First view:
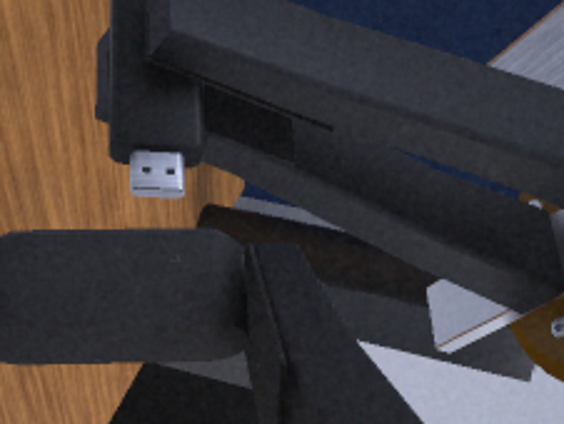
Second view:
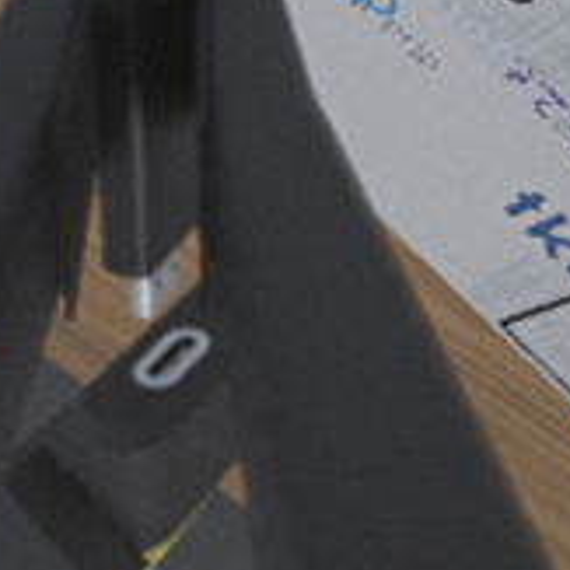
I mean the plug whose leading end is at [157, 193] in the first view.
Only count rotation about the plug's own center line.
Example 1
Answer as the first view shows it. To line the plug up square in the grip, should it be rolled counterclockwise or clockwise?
Clockwise
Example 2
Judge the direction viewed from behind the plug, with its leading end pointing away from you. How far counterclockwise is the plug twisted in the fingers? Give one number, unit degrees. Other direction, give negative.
-24
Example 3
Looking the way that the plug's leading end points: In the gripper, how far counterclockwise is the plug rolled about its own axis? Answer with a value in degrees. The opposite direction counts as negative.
-24
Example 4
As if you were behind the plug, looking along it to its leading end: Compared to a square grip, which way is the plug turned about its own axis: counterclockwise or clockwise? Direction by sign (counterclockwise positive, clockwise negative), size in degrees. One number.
-24
